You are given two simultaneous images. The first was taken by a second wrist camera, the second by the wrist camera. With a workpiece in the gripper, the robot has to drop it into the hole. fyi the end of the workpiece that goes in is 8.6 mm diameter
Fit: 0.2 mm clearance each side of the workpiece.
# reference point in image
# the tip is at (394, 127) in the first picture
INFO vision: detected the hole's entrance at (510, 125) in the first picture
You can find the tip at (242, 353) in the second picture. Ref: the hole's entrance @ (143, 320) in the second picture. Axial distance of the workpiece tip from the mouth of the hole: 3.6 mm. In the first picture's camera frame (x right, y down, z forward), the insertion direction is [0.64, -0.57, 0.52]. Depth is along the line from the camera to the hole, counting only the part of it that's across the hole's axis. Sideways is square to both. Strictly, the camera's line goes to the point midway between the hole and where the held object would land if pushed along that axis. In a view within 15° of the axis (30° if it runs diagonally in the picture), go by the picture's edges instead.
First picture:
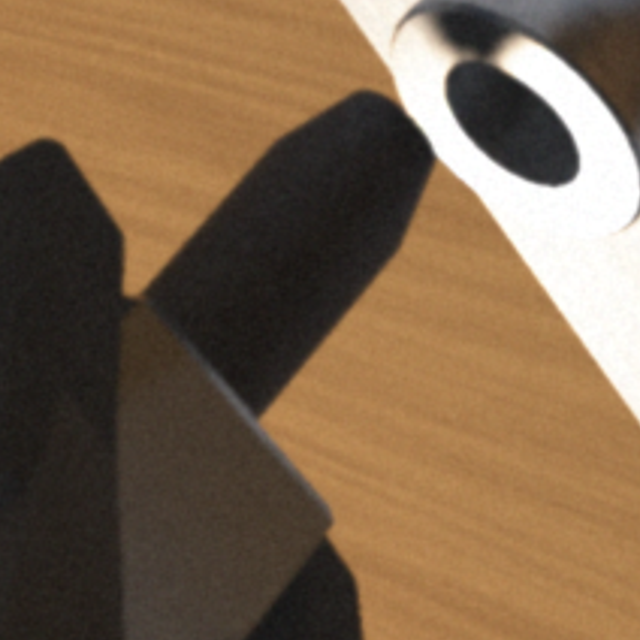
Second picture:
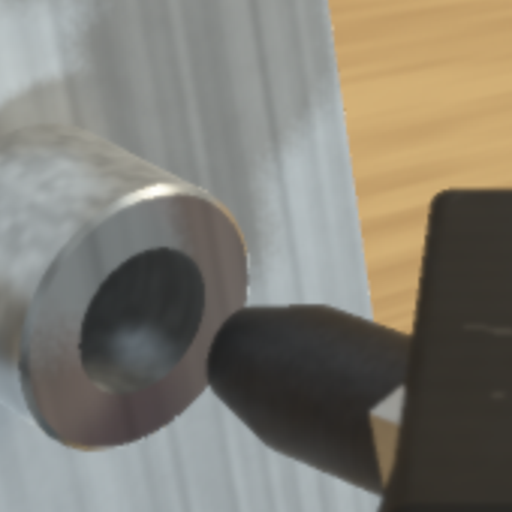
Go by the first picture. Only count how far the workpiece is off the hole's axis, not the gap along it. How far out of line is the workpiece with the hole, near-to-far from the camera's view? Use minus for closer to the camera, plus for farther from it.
+2.2 mm
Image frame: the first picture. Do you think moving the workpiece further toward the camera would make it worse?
No
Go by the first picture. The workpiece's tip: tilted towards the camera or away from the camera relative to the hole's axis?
Towards
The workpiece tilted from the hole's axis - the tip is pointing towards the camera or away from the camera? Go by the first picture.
Towards
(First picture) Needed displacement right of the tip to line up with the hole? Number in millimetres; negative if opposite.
4.5
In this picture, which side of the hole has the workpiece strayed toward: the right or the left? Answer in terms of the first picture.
It has strayed toward the left.
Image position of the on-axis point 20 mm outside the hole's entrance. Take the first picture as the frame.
(280, 395)
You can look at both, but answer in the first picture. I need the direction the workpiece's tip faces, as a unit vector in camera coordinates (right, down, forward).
[0.64, -0.63, 0.44]
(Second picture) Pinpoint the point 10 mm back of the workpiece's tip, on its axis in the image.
(365, 402)
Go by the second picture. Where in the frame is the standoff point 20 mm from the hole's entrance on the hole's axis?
(375, 460)
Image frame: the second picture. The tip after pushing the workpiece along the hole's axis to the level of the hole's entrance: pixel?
(204, 331)
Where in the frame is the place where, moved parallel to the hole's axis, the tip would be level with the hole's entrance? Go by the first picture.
(433, 84)
